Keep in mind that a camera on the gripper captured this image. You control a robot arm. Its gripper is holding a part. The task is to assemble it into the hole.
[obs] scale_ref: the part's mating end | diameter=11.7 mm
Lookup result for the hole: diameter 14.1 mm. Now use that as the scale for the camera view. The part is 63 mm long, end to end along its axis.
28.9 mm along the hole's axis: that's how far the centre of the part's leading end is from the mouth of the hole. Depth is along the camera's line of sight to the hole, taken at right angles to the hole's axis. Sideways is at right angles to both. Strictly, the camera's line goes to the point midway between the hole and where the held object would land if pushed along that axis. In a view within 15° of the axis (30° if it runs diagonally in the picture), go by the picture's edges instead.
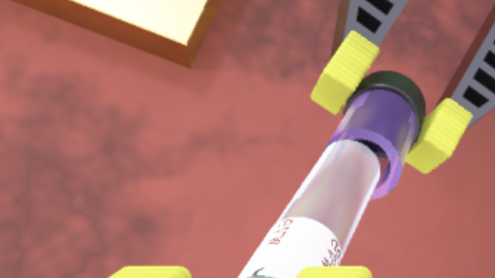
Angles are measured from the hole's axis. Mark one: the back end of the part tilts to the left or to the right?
left
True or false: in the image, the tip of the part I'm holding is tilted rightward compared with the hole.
True
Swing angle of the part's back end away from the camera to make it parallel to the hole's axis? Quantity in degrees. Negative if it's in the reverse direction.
-2
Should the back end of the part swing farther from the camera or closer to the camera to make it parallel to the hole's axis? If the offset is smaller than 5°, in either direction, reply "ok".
ok
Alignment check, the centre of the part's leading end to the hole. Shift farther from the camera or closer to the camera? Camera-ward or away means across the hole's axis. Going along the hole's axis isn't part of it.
farther
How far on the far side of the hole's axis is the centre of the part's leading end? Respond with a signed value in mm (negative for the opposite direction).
-14.2
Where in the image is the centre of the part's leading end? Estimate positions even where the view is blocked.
(352, 165)
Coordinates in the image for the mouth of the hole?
(362, 165)
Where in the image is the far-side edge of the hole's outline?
(351, 187)
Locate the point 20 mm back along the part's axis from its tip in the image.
(323, 215)
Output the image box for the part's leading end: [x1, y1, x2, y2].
[326, 140, 378, 188]
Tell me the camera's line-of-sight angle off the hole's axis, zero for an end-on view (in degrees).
28
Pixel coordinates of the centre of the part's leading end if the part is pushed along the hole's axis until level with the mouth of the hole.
(377, 113)
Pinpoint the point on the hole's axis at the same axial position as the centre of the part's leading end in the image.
(335, 224)
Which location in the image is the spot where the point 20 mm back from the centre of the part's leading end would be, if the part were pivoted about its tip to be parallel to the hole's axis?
(328, 214)
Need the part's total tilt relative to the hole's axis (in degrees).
2
